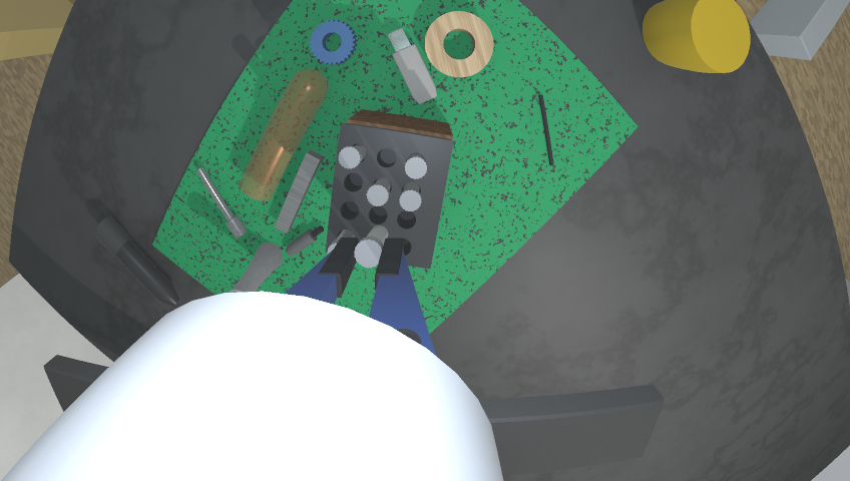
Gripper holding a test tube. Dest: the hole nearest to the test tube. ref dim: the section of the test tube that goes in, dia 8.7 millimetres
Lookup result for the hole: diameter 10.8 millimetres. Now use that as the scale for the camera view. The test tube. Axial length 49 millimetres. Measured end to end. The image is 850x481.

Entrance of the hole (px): (377, 215)
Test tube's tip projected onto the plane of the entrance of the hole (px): (384, 219)
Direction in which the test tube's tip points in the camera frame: [-0.02, -0.17, 0.99]
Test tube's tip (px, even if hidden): (379, 233)
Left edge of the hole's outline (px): (368, 215)
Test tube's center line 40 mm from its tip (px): (370, 249)
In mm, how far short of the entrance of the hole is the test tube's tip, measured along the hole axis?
Hard to tell from nearly end-on: about 20 to 44 mm. A side view would settle it.
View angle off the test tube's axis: 10 degrees
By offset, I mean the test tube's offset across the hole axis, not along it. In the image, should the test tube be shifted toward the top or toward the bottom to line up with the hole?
Toward the top
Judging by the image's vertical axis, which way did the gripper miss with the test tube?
Down
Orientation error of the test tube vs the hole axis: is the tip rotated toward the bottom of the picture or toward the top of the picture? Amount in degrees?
Down, 7 degrees
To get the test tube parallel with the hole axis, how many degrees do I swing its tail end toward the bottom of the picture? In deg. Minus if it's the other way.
7
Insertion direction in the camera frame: [-0.02, -0.28, 0.96]
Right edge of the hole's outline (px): (387, 215)
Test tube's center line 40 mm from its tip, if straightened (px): (370, 260)
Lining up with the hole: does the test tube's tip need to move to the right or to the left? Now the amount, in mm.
Left, 3.6 mm
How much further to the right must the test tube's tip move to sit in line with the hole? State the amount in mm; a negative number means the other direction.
-3.6
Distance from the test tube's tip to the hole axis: 4.2 mm
